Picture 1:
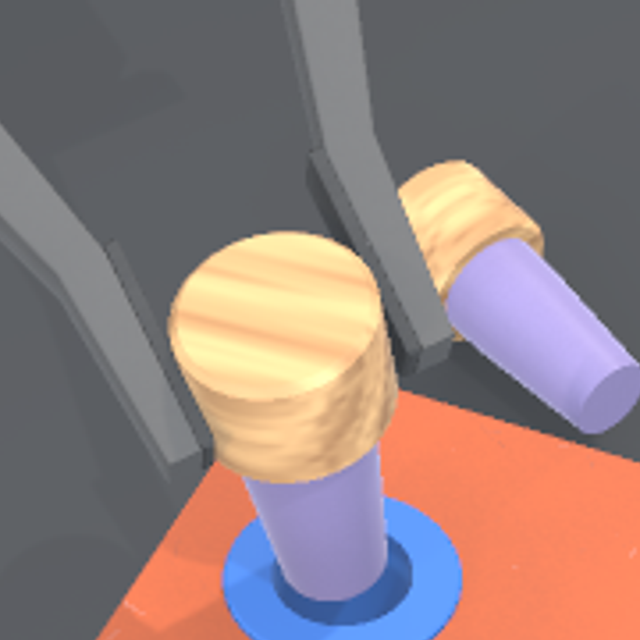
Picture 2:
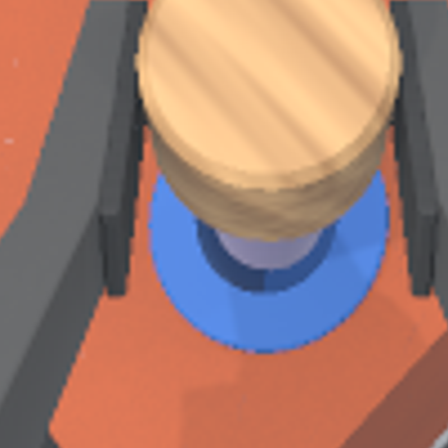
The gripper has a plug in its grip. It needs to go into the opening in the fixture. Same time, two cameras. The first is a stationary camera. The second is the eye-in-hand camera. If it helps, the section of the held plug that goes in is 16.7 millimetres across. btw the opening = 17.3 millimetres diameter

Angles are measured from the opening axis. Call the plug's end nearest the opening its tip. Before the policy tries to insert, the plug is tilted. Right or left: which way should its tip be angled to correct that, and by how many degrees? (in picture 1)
Left, 7.8 degrees
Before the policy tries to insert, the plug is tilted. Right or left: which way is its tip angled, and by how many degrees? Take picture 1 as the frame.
Right, 7.8 degrees
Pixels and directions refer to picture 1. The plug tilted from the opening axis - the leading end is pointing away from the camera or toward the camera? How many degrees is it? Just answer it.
away, 7.9 degrees
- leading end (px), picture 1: (334, 557)
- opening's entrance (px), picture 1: (342, 573)
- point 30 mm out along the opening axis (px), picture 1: (340, 393)
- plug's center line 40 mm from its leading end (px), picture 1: (282, 348)
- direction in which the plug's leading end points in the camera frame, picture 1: [0.15, 0.51, 0.85]
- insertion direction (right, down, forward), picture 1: [0.01, 0.63, 0.78]
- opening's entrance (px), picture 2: (266, 214)
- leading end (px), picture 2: (268, 210)
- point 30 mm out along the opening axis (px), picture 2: (211, 148)
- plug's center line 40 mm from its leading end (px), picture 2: (268, 79)
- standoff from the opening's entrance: 3.1 mm
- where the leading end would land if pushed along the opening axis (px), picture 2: (273, 216)
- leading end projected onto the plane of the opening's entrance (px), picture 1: (334, 574)
